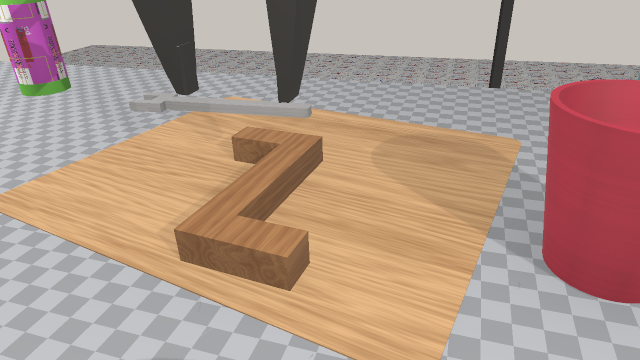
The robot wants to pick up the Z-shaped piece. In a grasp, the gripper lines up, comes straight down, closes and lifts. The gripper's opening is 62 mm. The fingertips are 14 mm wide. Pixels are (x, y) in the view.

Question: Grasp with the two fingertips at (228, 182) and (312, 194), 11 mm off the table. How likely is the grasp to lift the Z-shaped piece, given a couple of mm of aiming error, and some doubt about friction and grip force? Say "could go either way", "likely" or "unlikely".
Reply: likely
